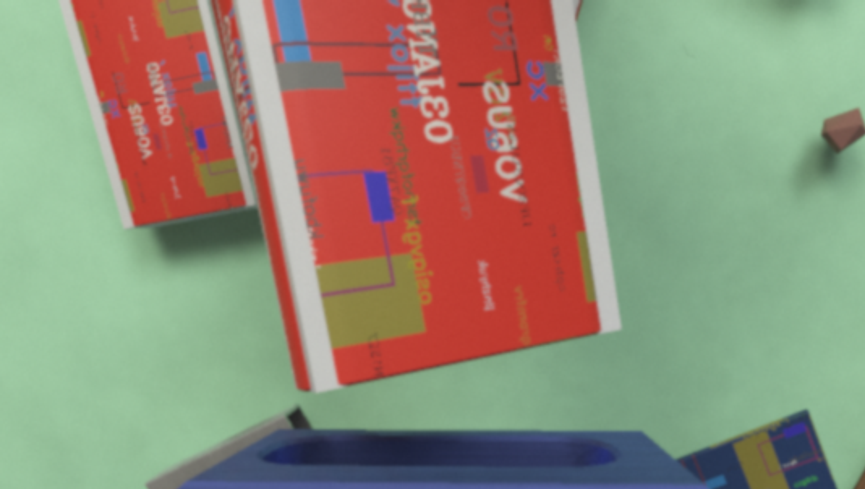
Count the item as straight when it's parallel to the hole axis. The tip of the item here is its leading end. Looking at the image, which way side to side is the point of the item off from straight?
Right
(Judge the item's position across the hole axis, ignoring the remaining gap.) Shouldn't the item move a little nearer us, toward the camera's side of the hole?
Yes
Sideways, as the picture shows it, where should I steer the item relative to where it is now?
Further left
